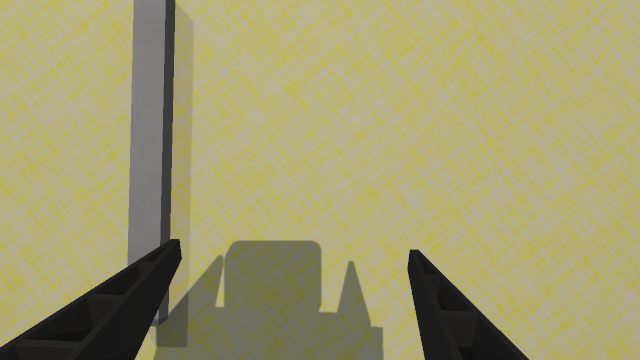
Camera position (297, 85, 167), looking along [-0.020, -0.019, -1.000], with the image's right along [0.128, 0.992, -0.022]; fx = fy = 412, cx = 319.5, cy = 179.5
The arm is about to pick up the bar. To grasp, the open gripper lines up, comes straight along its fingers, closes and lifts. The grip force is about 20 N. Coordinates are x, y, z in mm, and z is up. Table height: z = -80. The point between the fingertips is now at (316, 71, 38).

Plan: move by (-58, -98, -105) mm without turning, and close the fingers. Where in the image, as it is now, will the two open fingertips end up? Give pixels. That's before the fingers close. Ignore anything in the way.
(65, 142) and (188, 147)

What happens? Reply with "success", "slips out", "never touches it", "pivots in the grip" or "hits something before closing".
success

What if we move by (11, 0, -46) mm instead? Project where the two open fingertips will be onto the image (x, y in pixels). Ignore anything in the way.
(222, 257) and (390, 265)

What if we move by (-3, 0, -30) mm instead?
(207, 229) and (392, 237)

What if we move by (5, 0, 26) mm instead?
(145, 284) and (431, 297)

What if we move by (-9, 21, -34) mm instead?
(261, 207) and (442, 215)

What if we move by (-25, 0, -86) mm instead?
(233, 176) and (370, 181)

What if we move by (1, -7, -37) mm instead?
(197, 240) and (374, 248)
